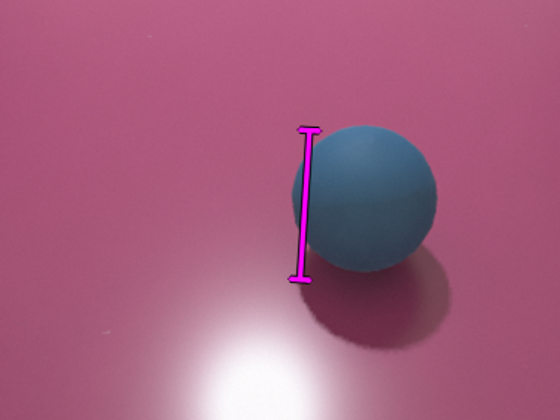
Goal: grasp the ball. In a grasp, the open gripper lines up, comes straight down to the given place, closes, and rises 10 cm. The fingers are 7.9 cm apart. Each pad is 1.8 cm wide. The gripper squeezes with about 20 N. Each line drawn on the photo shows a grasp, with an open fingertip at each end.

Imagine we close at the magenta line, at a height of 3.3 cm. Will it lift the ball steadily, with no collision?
No
